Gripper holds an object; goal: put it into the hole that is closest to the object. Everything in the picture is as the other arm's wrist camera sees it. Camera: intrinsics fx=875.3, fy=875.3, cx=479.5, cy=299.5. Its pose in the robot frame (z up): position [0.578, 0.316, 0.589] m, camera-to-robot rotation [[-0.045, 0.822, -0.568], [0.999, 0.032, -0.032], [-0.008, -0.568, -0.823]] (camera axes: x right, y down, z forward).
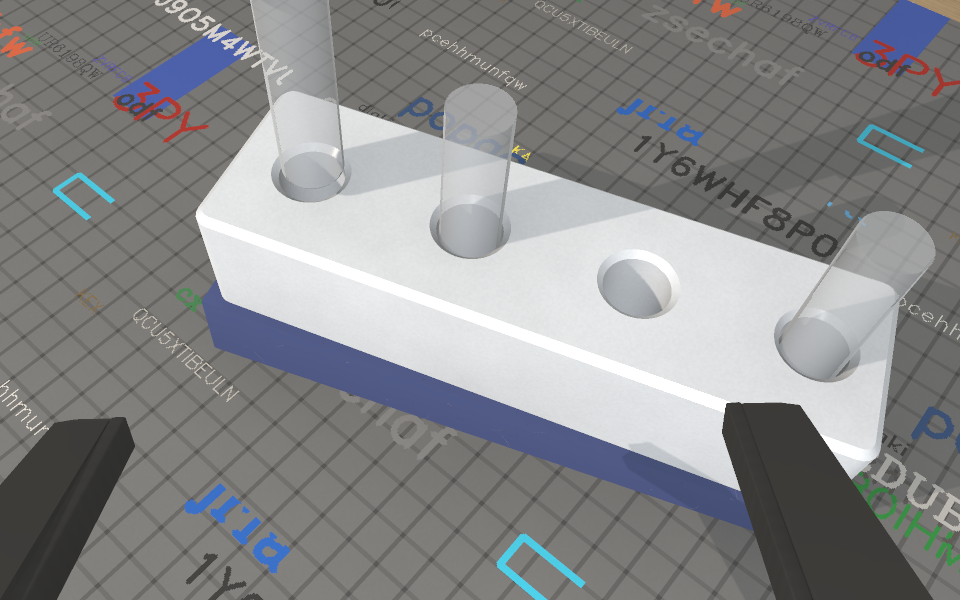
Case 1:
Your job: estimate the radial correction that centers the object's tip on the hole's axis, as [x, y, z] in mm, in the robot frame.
[-2.4, -1.2, 0.1]
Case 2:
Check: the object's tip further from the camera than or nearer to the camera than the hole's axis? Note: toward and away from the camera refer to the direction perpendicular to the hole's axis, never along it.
Nearer
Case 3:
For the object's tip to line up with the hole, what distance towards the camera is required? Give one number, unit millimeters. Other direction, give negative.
-3
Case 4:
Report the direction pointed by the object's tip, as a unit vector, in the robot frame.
[-0.02, -0.07, -1.00]
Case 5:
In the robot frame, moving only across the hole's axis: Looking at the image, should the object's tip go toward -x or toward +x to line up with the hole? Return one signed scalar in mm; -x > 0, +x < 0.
2
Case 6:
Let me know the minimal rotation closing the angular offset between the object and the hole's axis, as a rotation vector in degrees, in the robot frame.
[0, 0, 0]
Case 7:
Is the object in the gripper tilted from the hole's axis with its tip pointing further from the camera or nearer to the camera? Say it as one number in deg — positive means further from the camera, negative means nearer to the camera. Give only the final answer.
0
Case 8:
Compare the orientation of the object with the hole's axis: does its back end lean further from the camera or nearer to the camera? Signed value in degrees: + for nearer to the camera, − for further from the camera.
0
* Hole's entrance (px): (311, 171)
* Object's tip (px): (313, 167)
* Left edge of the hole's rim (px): (278, 175)
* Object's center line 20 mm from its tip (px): (304, 102)
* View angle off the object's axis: 42 deg
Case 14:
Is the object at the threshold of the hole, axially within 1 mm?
No
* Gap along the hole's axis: 4 mm
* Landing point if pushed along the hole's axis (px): (315, 180)
